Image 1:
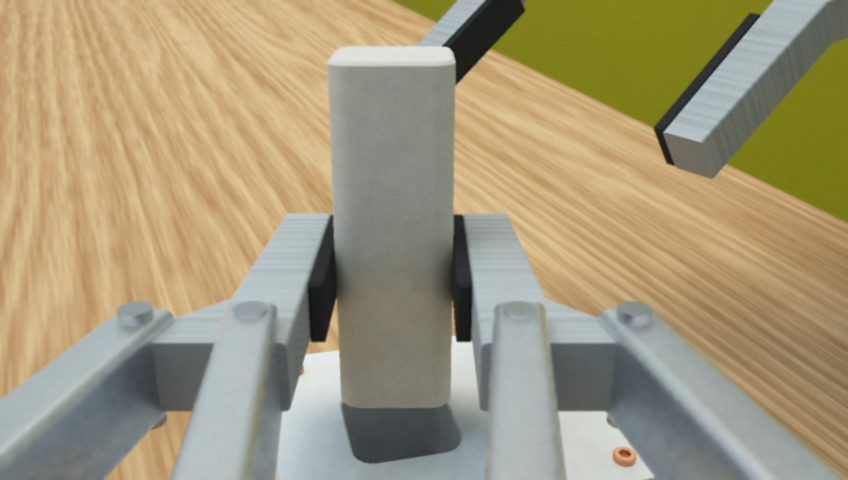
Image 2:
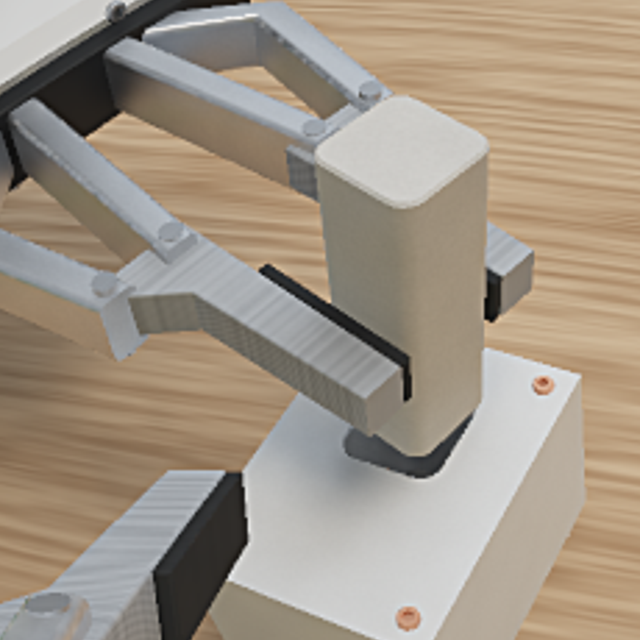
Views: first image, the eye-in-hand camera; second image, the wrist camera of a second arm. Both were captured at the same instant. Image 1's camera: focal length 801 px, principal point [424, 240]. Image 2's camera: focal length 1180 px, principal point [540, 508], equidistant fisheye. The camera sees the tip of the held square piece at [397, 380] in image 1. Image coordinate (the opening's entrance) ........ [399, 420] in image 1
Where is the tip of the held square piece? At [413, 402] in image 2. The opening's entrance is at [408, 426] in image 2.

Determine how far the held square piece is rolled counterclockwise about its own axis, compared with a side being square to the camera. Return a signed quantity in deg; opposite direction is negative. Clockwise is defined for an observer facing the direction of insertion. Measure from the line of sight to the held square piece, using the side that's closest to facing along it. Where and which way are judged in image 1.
-2

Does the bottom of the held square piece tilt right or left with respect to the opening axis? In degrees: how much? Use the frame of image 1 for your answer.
right, 1°

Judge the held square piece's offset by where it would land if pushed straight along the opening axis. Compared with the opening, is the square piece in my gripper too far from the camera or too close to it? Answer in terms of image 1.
It's too far from the camera.

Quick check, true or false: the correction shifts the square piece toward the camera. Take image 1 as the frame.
True

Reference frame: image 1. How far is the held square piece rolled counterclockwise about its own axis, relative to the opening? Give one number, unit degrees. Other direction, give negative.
-14

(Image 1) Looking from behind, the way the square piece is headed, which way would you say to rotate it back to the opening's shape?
Counterclockwise.

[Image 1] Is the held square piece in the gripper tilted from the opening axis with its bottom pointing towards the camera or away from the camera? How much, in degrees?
towards, 7°

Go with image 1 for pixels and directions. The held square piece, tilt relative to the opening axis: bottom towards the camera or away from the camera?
towards

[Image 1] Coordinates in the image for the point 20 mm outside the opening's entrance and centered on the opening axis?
[400, 333]

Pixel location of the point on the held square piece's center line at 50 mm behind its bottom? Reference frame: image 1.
[393, 120]

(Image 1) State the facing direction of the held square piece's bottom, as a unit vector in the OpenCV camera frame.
[0.00, 0.94, 0.35]

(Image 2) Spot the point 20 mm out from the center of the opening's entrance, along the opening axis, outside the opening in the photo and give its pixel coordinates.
[393, 354]

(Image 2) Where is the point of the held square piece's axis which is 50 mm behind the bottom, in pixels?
[403, 201]

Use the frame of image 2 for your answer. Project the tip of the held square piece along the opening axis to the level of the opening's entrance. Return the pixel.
[419, 429]

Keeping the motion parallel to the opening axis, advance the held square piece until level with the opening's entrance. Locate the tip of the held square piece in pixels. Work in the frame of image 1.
[396, 413]

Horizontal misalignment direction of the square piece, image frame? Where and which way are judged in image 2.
right

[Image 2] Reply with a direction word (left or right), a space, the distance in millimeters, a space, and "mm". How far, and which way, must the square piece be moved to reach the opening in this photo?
left 1.8 mm
